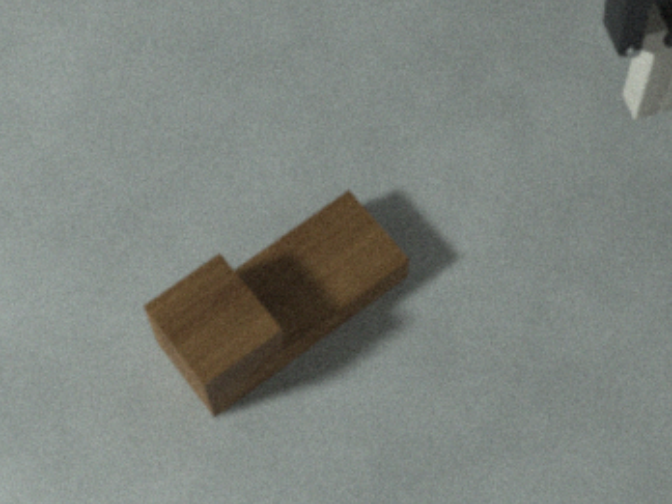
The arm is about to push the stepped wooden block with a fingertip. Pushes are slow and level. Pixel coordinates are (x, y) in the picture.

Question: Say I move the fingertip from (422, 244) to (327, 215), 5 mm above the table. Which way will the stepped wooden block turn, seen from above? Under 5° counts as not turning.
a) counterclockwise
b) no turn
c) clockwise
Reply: a
